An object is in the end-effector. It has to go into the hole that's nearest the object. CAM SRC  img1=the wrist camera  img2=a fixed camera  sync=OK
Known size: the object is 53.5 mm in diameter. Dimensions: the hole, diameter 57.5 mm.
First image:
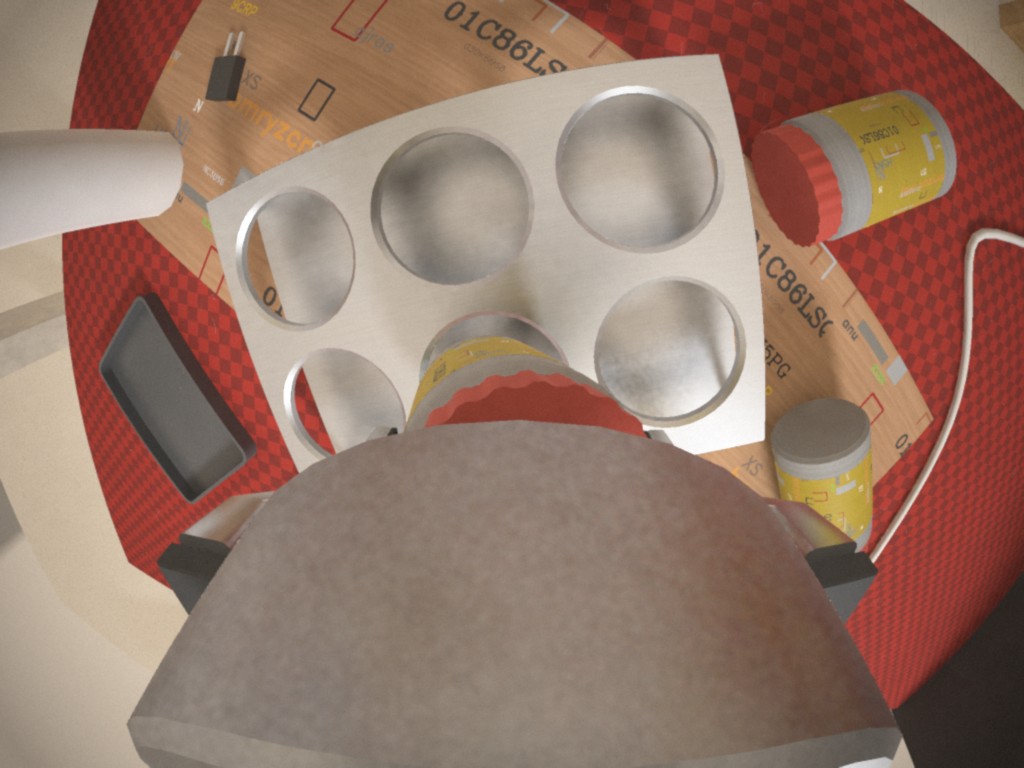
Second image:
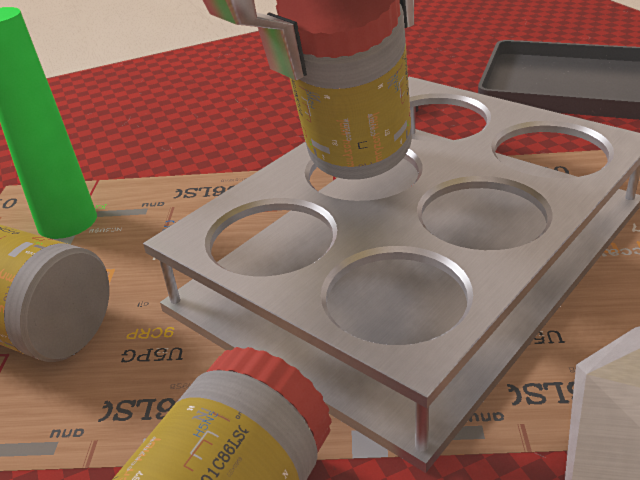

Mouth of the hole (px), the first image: (494, 387)
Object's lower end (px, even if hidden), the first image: (488, 408)
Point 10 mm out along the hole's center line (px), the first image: (490, 397)
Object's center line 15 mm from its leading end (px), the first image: (493, 418)
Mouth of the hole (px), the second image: (363, 168)
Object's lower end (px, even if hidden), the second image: (359, 141)
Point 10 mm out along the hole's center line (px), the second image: (362, 151)
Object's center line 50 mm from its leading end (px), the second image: (347, 66)
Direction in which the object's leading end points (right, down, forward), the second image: [0.15, 0.58, 0.80]
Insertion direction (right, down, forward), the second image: [0.08, 0.80, 0.59]
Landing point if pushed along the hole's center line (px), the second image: (360, 166)
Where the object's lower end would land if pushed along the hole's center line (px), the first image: (494, 392)
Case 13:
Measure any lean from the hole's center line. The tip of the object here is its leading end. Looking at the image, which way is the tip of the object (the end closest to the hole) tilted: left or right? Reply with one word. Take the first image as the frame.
left
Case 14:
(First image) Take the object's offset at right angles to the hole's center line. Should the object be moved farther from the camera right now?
No
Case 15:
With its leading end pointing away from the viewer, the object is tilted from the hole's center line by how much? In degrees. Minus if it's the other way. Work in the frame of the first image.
15.8
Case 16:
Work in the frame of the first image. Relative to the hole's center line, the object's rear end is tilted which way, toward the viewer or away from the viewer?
Toward
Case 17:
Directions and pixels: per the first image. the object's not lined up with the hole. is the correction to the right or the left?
to the left
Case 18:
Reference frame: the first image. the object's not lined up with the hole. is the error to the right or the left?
to the right
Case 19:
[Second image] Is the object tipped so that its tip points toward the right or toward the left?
Its tip points toward the right.
